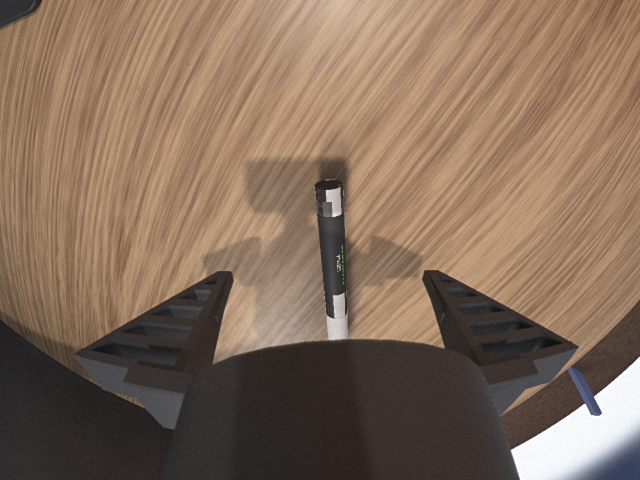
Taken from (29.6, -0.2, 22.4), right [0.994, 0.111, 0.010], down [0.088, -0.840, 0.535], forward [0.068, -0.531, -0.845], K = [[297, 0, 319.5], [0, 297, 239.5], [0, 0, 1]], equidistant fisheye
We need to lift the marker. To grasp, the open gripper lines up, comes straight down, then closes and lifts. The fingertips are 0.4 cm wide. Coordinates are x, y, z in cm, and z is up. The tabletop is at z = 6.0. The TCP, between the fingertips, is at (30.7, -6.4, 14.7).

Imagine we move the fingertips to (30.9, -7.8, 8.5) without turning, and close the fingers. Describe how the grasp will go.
The fingers miss it, and close on air.
